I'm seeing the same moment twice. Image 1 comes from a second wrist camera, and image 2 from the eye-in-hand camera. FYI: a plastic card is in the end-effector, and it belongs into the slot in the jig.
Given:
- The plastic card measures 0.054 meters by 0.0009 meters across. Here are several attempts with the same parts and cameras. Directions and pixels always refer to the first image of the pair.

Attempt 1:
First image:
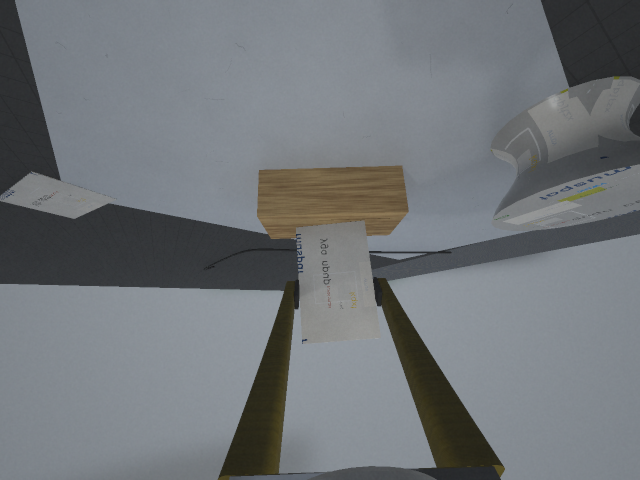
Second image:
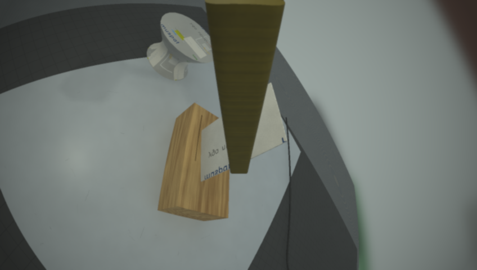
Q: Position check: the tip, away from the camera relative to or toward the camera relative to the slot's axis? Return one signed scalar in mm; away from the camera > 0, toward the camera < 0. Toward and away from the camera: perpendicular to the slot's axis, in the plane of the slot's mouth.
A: 2.8
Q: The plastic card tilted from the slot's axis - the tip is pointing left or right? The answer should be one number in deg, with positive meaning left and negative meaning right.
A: 3
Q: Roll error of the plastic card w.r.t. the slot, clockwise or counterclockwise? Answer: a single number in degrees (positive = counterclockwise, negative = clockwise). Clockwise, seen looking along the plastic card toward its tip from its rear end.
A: 4
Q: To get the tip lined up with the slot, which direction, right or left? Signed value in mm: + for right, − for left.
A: 19.3
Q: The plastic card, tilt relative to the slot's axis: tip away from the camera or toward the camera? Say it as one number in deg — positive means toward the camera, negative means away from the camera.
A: 0

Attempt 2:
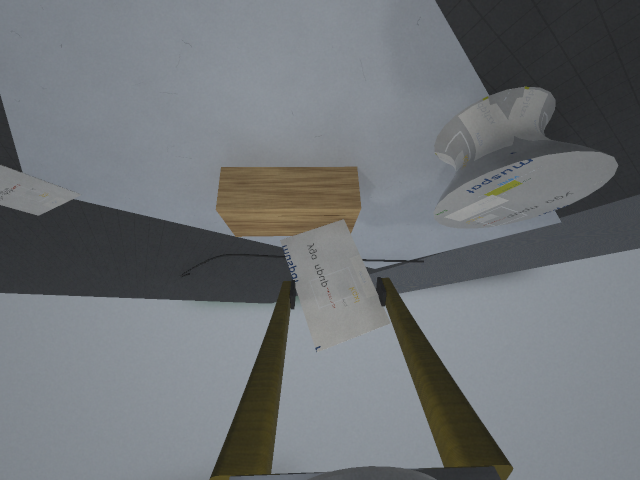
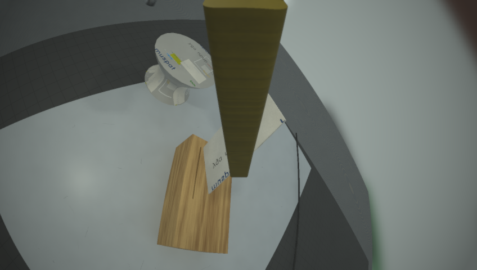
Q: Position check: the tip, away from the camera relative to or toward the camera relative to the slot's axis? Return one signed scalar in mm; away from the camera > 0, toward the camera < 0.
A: 2.6
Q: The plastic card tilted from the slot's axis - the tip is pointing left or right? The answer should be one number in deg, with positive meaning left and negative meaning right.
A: 18
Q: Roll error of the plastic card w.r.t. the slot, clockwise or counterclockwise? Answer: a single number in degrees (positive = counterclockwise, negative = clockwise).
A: 3
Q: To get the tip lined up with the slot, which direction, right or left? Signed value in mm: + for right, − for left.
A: -0.1
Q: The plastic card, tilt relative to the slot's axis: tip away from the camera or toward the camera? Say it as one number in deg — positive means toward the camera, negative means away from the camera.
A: -3

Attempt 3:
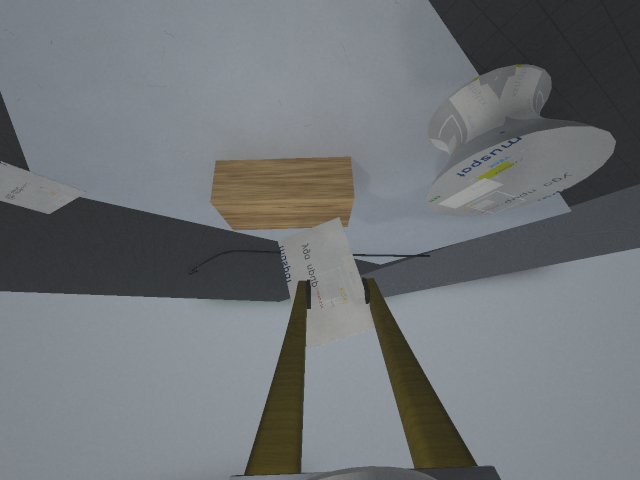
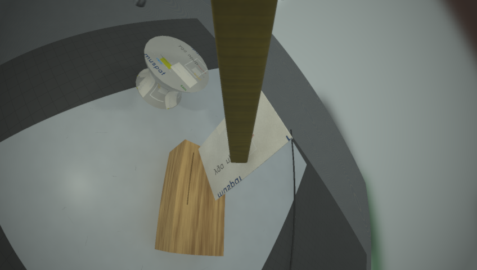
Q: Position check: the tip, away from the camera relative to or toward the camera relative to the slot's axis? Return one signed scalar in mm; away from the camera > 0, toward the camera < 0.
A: 6.7
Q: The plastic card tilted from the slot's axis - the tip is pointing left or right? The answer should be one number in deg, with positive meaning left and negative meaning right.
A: 13
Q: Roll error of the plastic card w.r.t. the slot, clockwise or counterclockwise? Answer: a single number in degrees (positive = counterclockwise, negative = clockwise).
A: 16
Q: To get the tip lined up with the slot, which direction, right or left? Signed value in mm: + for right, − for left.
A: -1.5
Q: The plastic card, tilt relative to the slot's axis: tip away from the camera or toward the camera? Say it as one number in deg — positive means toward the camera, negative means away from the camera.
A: -5
